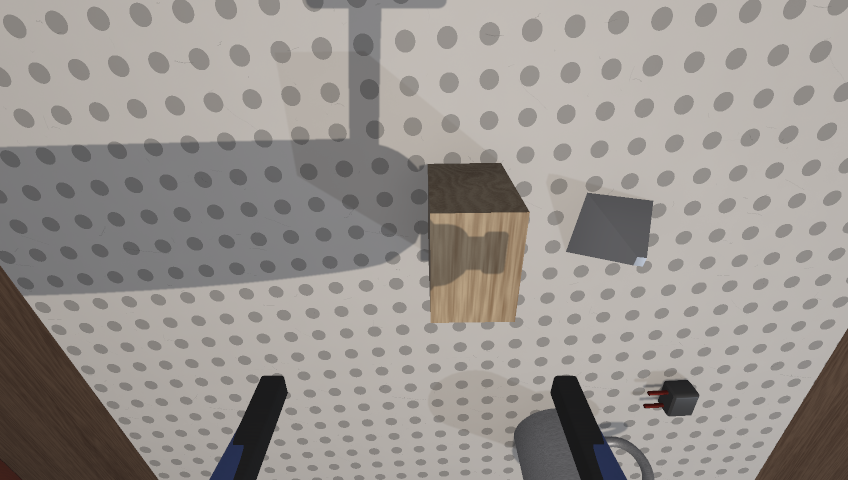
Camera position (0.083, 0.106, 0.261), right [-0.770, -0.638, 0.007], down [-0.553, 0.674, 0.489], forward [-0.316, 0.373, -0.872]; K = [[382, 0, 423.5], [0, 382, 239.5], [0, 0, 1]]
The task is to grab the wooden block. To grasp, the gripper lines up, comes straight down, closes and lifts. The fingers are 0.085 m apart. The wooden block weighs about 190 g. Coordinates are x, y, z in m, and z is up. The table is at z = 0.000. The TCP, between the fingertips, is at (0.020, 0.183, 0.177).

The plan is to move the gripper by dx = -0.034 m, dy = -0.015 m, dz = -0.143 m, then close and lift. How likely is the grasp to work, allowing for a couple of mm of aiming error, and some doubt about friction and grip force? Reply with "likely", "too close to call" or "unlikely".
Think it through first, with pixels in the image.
Open fingertips: (410, 216) and (538, 217)
Their height above the table: 0.034 m
Way in: clear.
The fingers overlap it by 0.048 m from their tips.
Width at the pads: 0.051 m
Once gripped, the pads press on it head-on.
Weight: about 190 g
Center of mass: (468, 237), 0.011 m horizontally from the middle of where it's gripped
The pads can hold that.
Answer: likely

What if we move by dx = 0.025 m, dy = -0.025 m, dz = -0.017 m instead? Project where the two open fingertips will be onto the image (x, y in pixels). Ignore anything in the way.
(274, 262) and (544, 263)

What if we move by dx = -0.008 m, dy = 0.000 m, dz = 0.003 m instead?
(306, 404) and (571, 403)

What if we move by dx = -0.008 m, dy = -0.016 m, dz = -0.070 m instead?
(363, 251) and (543, 252)

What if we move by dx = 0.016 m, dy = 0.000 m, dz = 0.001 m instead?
(238, 365) and (518, 365)

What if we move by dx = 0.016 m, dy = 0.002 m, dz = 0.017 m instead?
(209, 414) and (524, 414)

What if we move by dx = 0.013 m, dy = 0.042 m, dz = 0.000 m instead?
(194, 432) and (437, 431)

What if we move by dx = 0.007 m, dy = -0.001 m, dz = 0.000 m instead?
(267, 372) and (538, 372)
